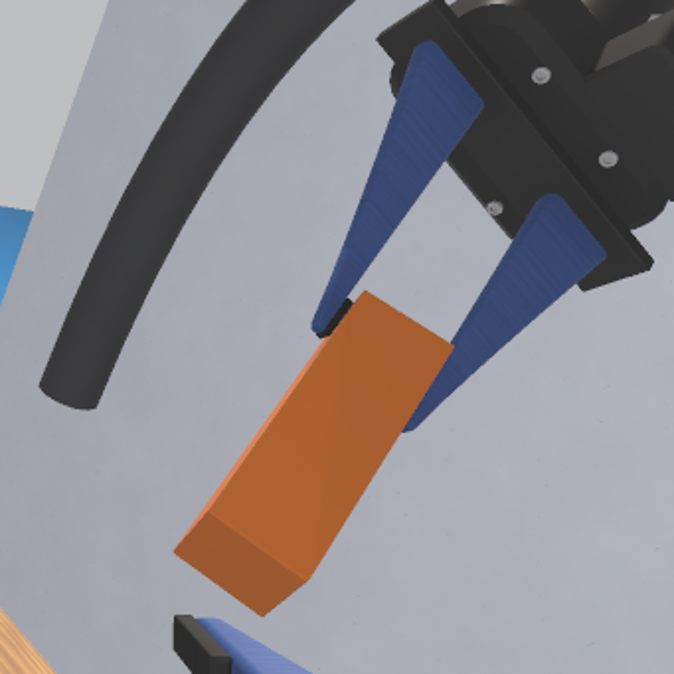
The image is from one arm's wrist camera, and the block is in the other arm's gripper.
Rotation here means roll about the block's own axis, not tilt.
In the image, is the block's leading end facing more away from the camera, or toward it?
toward
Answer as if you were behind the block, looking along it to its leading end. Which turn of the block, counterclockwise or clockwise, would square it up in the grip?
counterclockwise
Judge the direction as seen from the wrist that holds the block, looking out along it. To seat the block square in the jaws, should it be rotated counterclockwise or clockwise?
counterclockwise
